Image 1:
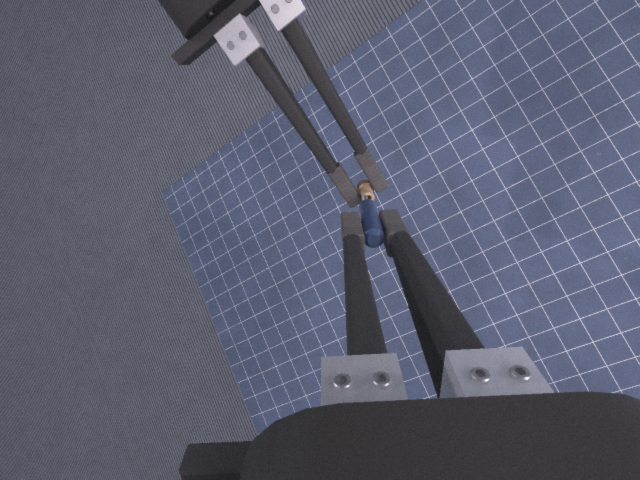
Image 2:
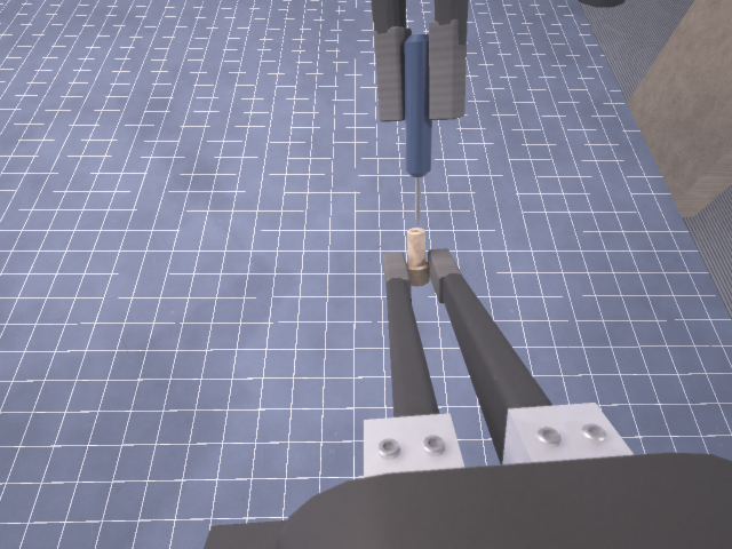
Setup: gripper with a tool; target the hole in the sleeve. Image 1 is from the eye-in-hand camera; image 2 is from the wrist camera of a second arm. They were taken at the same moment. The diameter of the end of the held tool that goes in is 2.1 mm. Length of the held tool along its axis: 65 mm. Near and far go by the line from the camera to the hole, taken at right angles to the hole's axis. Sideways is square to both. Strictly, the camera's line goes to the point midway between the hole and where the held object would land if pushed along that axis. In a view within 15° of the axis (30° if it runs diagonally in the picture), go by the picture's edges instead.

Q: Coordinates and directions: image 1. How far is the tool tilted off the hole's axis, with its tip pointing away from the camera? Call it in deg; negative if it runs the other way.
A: 1.9
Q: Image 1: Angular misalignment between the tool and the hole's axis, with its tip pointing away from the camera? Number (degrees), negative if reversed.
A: 1.9
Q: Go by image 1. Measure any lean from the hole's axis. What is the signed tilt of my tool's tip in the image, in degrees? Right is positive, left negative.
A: 2.0°
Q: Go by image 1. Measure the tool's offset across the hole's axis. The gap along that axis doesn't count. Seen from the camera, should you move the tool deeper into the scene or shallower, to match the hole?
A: Deeper
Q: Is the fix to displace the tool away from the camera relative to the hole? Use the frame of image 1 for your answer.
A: Yes
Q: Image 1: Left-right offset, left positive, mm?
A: 1.2 mm
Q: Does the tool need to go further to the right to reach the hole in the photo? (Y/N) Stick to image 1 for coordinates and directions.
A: Y
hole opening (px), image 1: [368, 198]
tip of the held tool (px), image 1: [365, 194]
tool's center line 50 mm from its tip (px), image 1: [371, 227]
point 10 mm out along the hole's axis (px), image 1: [370, 204]
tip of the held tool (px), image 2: [417, 225]
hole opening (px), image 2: [416, 230]
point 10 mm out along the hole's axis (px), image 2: [415, 206]
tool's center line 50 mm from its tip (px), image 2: [418, 86]
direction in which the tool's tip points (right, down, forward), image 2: [0.05, 0.87, 0.50]
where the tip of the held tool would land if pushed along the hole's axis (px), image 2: [417, 234]
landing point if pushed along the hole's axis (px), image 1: [364, 192]
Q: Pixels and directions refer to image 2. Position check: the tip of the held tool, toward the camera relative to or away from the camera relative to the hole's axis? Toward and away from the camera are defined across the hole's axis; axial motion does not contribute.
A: toward
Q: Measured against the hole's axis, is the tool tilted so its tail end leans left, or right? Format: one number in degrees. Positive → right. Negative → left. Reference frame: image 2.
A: 1.8
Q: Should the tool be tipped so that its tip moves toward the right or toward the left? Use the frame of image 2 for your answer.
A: Its tip should move toward the right.
